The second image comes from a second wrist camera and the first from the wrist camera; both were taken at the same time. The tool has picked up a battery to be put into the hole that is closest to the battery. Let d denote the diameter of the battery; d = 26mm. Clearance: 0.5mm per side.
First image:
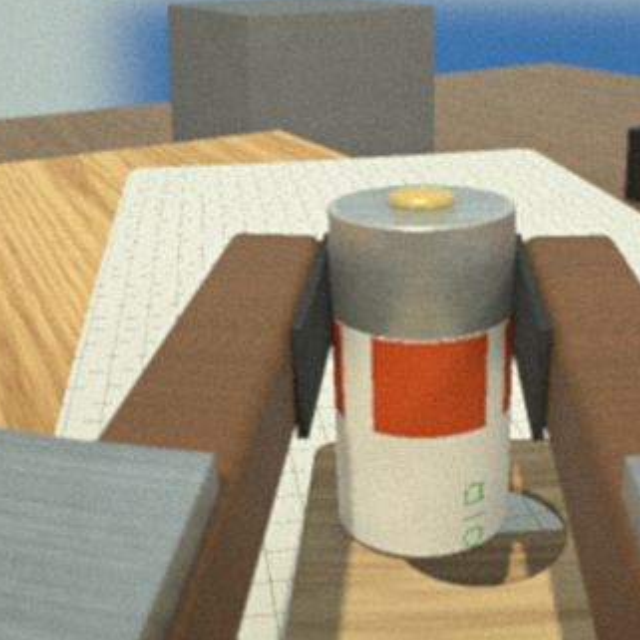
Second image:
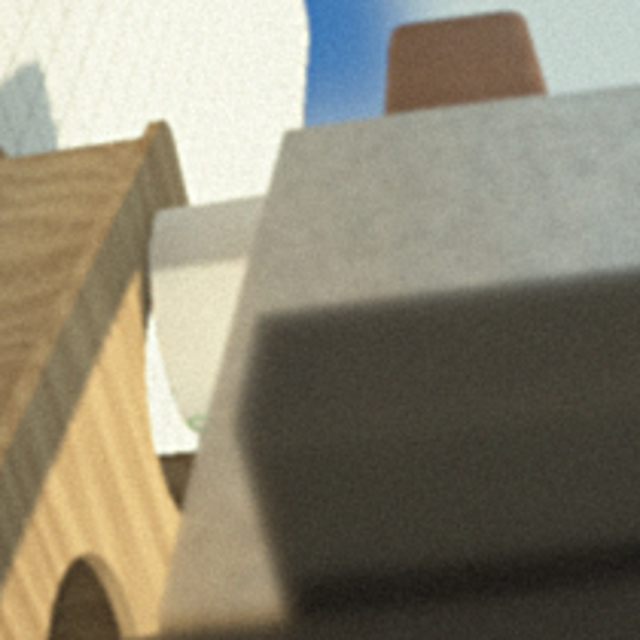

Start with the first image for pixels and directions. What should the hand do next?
Tilt the battery's rear end 3 degrees closer to the camera, pivoting on its leading end. Move the battery 8.7 mm right and 3.8 mm closer to the camera. Then guide it straight in.
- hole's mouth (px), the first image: (479, 529)
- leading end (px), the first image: (423, 509)
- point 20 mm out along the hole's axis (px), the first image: (485, 422)
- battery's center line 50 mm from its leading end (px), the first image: (421, 202)
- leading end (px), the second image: (178, 323)
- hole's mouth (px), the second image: (181, 406)
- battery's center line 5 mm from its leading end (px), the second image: (220, 316)
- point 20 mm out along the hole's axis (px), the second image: (352, 387)
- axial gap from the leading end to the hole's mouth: 0.9 mm
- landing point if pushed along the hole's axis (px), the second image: (170, 324)
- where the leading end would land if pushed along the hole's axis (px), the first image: (422, 513)

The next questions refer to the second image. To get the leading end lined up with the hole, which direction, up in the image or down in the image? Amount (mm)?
down, 9.5 mm

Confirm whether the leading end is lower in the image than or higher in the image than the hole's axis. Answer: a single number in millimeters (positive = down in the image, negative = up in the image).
-9.5
